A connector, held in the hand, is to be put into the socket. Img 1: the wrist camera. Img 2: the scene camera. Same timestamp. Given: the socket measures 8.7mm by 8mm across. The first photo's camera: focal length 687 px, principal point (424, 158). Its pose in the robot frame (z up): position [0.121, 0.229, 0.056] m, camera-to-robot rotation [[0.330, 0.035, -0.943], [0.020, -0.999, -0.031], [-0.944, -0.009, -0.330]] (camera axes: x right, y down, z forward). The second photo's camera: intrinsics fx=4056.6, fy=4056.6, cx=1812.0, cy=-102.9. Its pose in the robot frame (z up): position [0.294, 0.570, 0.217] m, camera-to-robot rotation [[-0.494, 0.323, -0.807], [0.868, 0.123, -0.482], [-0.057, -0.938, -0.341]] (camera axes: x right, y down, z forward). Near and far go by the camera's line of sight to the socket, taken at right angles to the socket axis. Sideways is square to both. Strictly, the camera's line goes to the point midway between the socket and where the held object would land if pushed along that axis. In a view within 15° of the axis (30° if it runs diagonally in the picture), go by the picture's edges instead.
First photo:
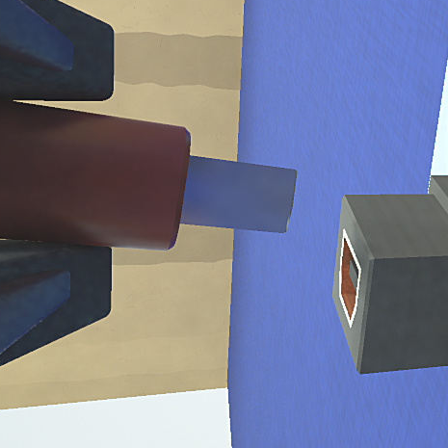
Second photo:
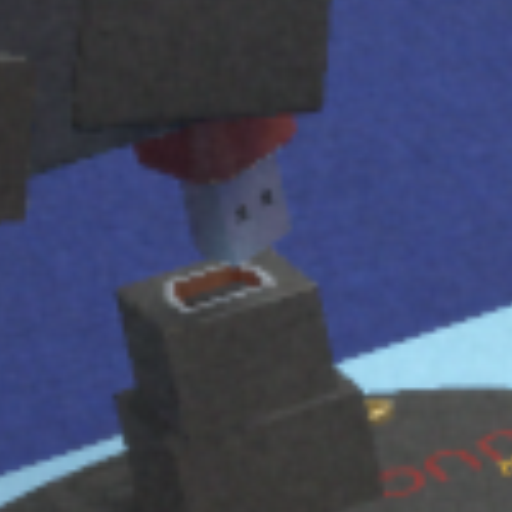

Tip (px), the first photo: (284, 200)
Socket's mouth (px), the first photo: (348, 280)
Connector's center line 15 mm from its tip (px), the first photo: (148, 184)
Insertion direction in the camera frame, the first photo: [0.94, 0.01, 0.33]
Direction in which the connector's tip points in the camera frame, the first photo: [0.89, 0.14, 0.43]
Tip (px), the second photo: (238, 242)
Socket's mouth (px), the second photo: (215, 285)
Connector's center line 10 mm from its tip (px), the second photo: (221, 163)
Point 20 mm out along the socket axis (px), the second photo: (179, 116)
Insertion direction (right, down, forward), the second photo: [0.06, 0.94, 0.34]
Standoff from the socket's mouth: 9 mm
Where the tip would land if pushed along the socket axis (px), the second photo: (253, 315)
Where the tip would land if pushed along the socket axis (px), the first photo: (357, 199)
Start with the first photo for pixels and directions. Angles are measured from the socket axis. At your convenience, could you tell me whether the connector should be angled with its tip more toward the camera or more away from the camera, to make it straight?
Toward
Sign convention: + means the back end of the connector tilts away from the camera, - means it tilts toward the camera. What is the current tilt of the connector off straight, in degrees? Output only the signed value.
-7
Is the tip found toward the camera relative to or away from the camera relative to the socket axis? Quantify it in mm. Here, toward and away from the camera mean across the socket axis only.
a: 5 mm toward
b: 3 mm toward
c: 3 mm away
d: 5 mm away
a
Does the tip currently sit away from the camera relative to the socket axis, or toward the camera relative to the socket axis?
Toward
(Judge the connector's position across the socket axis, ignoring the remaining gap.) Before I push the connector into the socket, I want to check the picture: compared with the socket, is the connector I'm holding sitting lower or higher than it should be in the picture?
higher
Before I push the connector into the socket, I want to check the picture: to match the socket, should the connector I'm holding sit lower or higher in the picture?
lower
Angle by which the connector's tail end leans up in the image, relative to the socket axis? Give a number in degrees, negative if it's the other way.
+7
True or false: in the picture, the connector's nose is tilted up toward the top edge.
False
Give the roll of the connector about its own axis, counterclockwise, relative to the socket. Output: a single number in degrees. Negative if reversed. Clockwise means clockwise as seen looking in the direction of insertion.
+24
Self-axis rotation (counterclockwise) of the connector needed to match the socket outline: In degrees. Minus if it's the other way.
-24
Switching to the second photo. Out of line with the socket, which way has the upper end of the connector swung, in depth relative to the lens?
Toward the lens
